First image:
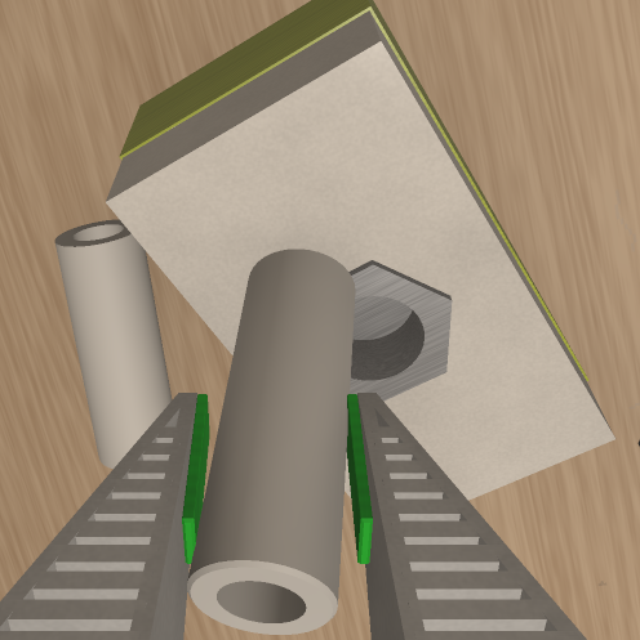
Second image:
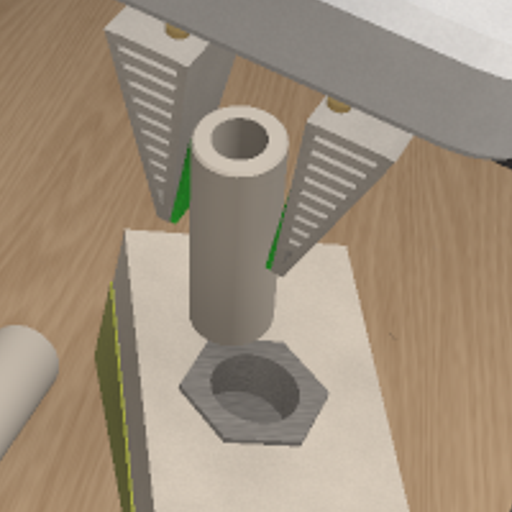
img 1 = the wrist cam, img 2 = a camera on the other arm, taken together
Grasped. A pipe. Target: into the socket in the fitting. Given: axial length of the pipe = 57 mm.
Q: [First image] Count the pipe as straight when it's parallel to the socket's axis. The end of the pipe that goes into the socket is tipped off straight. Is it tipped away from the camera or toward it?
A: toward

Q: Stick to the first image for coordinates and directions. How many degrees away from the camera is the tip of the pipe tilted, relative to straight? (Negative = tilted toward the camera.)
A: -10°

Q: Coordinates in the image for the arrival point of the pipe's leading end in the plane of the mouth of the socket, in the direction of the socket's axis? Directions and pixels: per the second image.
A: (227, 323)

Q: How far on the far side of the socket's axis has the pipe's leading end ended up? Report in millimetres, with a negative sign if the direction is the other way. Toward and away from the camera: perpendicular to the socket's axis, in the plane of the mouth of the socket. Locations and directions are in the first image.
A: -16.7

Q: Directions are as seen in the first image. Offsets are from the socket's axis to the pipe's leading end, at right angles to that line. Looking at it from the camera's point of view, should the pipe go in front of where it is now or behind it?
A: behind

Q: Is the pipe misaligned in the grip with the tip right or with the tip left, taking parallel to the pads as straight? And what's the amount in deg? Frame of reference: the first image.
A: 7° right

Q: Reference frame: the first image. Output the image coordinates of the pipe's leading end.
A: (301, 288)

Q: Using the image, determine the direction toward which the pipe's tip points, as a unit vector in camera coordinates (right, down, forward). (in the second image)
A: [0.04, 0.54, 0.84]

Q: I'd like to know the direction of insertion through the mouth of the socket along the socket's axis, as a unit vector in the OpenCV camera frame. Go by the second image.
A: [-0.15, 0.62, 0.77]

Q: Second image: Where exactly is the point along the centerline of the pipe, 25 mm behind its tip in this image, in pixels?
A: (234, 242)

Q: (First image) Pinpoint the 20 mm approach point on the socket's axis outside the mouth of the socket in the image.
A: (383, 411)

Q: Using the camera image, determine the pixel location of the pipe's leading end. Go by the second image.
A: (231, 312)

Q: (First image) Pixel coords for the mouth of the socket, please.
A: (371, 339)

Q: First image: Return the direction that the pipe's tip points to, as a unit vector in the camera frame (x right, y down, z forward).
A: [0.12, -0.62, 0.78]

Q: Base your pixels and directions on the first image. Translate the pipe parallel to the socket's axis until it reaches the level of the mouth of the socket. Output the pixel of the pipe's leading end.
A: (300, 276)

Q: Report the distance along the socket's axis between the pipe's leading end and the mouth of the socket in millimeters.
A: 3.8 mm

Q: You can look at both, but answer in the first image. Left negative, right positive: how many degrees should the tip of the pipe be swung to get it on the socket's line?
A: -8°

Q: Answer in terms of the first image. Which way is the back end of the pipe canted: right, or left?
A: It's canted left.

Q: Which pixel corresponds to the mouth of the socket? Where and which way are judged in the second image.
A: (255, 388)

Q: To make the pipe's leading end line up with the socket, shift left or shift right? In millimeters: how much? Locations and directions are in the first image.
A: 12.3 mm right

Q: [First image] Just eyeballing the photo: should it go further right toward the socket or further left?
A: It should go further right.

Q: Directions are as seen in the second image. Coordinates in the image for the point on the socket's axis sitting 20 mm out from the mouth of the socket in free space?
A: (276, 328)

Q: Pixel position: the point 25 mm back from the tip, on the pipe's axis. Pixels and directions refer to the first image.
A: (287, 399)

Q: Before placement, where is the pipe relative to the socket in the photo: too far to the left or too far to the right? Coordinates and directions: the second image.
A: It's too far to the left.

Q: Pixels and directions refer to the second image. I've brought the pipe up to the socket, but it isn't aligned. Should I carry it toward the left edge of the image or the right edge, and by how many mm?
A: The right edge, 10.8 mm
